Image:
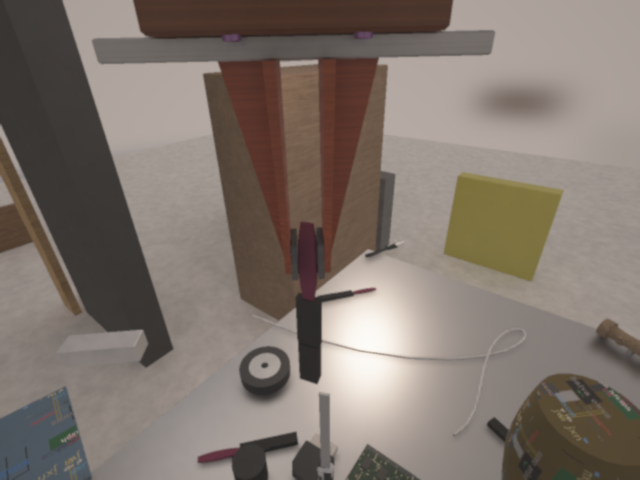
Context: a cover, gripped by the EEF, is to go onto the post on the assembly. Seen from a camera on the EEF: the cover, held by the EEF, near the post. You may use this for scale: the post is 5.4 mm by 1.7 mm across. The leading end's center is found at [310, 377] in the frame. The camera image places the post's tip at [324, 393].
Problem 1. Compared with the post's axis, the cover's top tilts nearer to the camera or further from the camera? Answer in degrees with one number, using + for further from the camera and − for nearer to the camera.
-2

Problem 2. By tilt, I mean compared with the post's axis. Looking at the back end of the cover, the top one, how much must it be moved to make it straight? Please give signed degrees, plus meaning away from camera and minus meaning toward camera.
+2°

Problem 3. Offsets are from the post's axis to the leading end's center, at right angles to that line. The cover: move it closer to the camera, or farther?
Closer

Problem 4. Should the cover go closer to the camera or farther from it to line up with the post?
Closer

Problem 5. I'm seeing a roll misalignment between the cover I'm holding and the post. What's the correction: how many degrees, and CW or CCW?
11° CCW

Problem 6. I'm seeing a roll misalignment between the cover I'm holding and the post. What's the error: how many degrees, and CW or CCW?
11° CW

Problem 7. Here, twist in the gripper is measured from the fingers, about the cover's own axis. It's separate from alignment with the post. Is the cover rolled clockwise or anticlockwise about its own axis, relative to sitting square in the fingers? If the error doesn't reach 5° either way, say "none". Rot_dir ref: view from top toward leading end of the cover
Clockwise

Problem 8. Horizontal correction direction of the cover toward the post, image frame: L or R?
R

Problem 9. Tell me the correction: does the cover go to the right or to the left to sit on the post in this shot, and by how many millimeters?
To the right, 6 millimeters

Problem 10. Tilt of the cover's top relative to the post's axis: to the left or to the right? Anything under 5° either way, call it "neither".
neither

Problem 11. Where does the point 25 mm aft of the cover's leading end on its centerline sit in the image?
[309, 340]

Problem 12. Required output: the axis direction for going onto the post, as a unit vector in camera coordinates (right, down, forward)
[0.02, 0.87, 0.49]

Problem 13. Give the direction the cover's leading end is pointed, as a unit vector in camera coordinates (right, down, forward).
[0.00, 0.86, 0.51]

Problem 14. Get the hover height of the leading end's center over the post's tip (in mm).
11 mm

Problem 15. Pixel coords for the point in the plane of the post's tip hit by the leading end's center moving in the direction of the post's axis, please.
[311, 392]

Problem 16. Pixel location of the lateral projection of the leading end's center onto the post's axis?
[323, 378]
